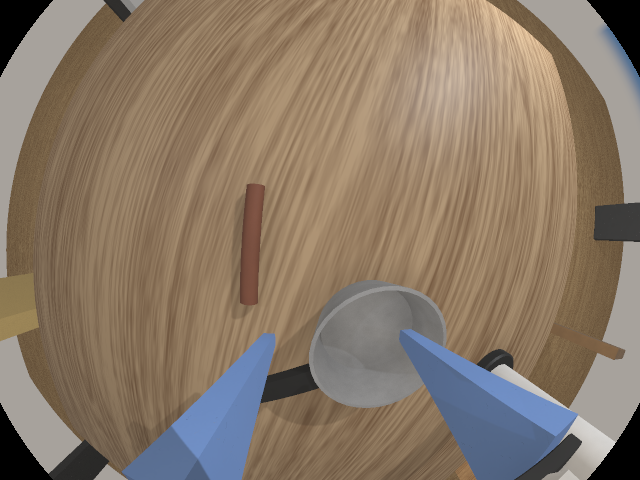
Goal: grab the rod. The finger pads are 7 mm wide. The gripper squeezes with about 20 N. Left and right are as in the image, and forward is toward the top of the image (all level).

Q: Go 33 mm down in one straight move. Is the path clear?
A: Yes.
